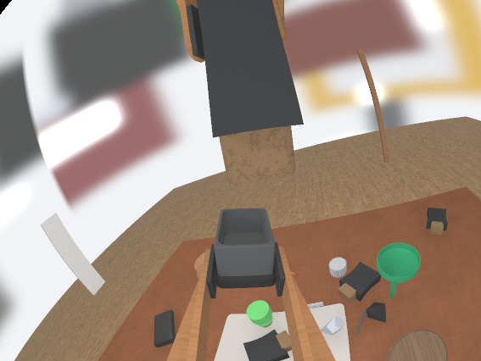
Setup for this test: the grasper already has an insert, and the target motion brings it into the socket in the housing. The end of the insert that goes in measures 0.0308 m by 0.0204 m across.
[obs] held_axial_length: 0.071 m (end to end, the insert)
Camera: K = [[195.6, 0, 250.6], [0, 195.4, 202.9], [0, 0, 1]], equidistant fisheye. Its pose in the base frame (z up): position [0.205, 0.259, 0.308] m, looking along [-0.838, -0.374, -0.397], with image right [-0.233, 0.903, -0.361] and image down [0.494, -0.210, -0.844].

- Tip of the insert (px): (258, 168)
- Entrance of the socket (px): (243, 224)
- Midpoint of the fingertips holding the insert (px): (238, 48)
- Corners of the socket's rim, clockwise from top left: (223, 209), (263, 208), (271, 243), (216, 245)
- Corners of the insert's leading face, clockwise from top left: (233, 164), (278, 157), (296, 175), (229, 186)
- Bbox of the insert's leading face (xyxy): [229, 157, 296, 186]
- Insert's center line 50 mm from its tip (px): (236, 32)
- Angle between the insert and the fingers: 0°
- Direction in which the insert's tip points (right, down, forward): [0.16, 0.90, 0.41]
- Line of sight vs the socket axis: 60°
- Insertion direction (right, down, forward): [0.01, 0.91, 0.41]
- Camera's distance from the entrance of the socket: 9.1 cm
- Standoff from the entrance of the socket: 28.7 mm
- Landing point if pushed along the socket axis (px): (258, 237)
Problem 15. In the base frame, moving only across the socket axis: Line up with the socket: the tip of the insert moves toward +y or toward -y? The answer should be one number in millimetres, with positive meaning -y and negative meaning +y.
8.7
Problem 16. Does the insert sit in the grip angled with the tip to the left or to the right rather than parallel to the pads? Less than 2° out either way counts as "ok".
ok
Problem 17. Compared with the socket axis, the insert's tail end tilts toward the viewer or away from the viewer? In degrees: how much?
0°
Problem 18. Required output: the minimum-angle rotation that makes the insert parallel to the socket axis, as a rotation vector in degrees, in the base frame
[-8, -3, 0]
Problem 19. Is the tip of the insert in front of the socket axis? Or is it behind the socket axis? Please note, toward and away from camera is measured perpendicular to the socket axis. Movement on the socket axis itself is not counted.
In front
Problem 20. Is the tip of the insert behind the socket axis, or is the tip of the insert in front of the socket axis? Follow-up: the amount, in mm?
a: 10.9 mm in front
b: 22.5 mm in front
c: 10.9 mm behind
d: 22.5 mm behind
a
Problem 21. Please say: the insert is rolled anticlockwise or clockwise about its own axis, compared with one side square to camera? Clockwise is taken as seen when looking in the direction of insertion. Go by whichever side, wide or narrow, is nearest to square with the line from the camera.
Anticlockwise
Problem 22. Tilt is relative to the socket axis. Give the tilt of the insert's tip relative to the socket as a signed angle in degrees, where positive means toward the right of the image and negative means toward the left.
+8°
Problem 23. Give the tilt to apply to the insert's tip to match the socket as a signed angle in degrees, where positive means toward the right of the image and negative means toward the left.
-8°
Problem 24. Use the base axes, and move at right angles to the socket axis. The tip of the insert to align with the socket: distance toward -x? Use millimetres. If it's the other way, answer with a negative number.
9.0
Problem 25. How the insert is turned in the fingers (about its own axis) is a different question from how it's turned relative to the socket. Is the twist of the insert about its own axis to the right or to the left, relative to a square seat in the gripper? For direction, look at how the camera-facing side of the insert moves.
Right
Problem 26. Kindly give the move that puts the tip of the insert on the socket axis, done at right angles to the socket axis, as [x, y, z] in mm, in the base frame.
[-9.0, -8.7, 2.0]
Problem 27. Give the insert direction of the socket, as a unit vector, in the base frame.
[0.11, -0.33, -0.94]
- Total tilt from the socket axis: 8°
